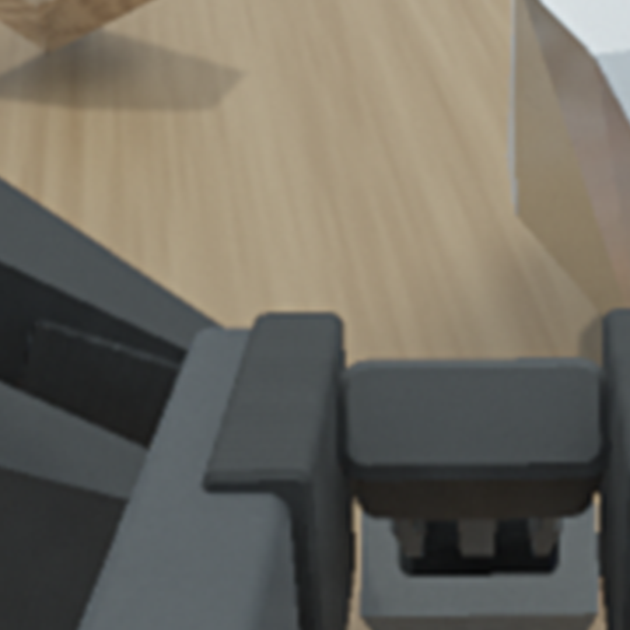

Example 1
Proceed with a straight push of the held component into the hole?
Yes. It's lined up and straight, so push it straight in.
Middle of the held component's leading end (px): (477, 525)
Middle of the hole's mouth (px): (478, 541)
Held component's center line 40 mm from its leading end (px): (474, 440)
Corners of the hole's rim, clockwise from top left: (398, 508), (558, 506), (560, 575), (397, 577)
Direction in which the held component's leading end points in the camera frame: [-0.03, 0.30, 0.95]
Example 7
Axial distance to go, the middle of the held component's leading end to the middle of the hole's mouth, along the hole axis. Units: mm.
Can't tell exactly when looking along the axis: probably 3 to 21 mm. A look from the side would settle it.
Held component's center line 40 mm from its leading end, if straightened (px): (470, 440)
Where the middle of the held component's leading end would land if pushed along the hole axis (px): (478, 542)
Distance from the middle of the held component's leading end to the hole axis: 0.0 mm
